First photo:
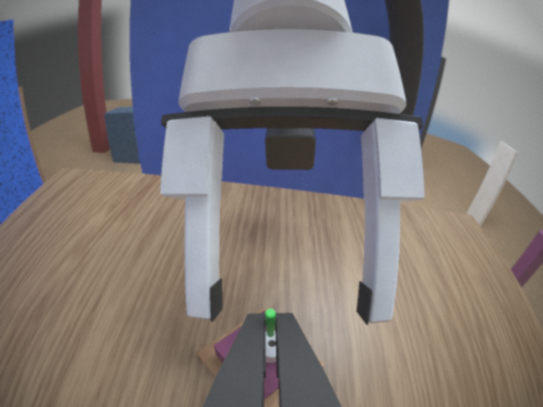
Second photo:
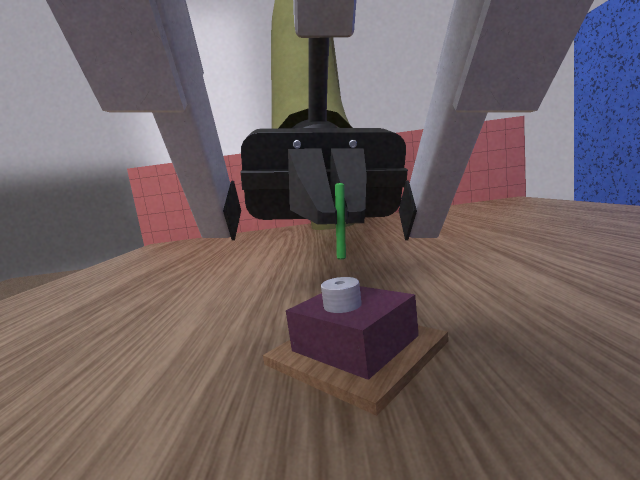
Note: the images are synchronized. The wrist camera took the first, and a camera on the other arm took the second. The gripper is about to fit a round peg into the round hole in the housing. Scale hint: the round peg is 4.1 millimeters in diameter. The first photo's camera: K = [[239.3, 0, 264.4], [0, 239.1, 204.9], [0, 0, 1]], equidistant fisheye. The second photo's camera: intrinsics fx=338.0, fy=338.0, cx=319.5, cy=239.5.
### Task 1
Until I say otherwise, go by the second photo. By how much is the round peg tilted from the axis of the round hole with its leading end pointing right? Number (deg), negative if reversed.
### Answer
-6

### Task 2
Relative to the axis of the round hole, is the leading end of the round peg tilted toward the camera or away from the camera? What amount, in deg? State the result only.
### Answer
8° toward

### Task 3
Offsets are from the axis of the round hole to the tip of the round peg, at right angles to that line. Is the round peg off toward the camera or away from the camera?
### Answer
toward the camera
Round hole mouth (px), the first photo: (271, 343)
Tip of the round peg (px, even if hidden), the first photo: (270, 334)
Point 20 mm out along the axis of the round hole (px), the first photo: (276, 329)
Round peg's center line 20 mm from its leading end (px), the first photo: (270, 322)
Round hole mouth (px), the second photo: (339, 282)
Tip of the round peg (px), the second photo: (341, 259)
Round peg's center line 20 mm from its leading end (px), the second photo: (340, 213)
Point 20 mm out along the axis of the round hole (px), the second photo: (334, 239)
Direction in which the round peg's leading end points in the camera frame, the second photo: [0.03, 1.00, 0.03]
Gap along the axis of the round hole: 11.0 mm
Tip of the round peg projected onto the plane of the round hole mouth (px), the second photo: (344, 282)
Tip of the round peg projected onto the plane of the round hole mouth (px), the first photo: (268, 341)

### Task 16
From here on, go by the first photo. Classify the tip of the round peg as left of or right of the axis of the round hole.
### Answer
Left
